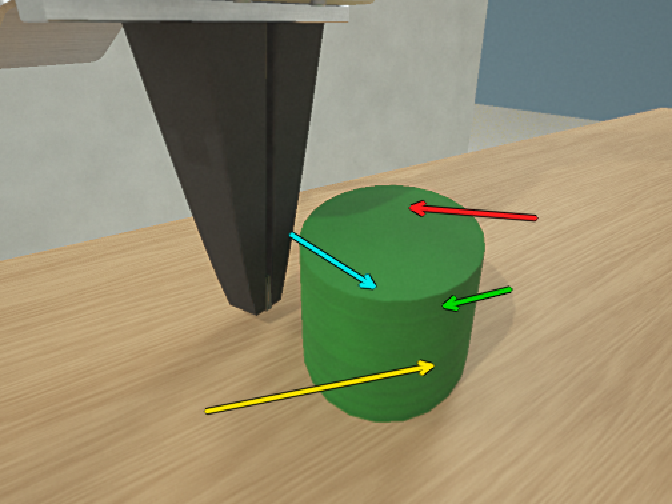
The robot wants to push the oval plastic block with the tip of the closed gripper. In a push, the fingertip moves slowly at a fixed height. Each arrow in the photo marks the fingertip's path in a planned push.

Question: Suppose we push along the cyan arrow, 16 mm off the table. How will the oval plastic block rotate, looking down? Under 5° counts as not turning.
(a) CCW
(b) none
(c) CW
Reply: b
